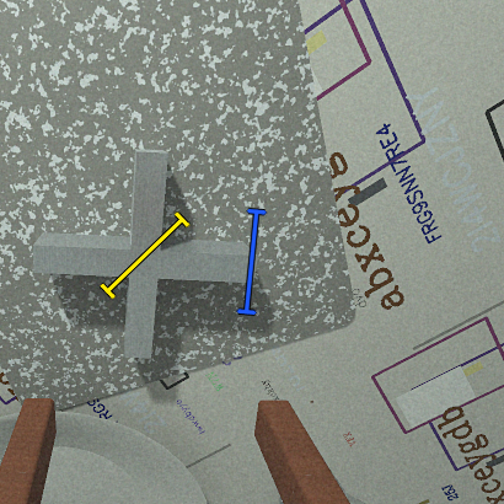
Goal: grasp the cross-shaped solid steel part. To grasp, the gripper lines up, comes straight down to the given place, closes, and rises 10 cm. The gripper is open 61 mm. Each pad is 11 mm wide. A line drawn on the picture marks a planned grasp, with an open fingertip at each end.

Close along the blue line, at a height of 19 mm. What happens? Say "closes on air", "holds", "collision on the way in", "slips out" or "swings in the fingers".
swings in the fingers
